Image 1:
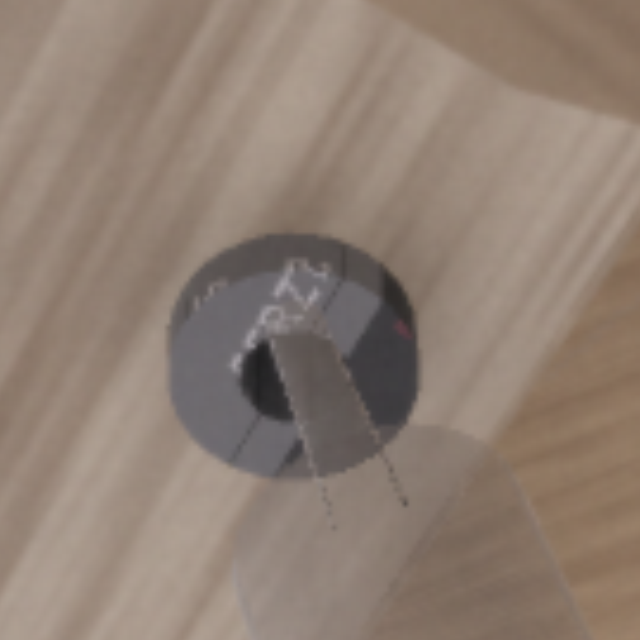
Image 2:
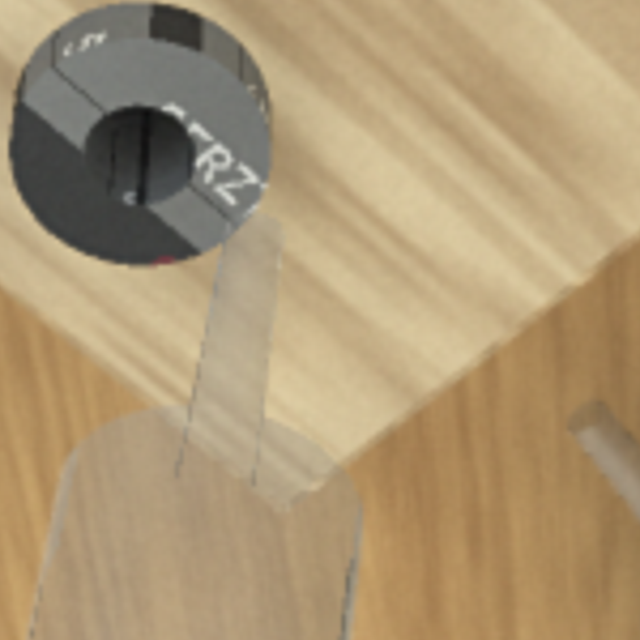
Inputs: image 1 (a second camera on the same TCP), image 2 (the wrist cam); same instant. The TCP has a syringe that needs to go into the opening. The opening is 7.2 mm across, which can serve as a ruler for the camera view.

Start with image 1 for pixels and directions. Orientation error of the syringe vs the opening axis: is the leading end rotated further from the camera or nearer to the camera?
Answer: nearer

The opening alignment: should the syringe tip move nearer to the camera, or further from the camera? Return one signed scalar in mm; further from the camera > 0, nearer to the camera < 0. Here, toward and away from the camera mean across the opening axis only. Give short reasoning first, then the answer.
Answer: Image 1: leading end at [293, 323], opening at [294, 377]
Image 2: leading end at [254, 233], opening at [139, 155]
Let g be the gap along the axis, d the offset away from image 1's camera, and s the offset to the right in image 1
s ≈ 0.0 mm
In image 1 it looks -3.4 mm out along the axis: 0.54 g + 0.84 d = -3.4
In image 2 it looks 7.4 mm across the axis (right is positive): -0.98 d - 0.21 s = 7.4
Solving: g = 5.4 mm, d = -7.6 mm
Answer: 7.6
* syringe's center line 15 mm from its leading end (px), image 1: [349, 463]
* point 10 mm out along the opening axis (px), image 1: [296, 463]
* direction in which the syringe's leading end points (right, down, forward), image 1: [-0.36, -0.57, 0.73]
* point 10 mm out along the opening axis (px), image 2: [133, 241]
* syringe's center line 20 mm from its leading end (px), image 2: [216, 471]
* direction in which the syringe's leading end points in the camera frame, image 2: [0.12, -0.75, 0.65]
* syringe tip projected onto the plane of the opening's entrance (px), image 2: [255, 186]
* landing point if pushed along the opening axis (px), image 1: [292, 278]

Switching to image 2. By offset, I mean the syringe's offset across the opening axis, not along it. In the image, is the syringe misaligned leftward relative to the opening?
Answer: No

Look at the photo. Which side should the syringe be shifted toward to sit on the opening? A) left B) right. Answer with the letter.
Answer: A
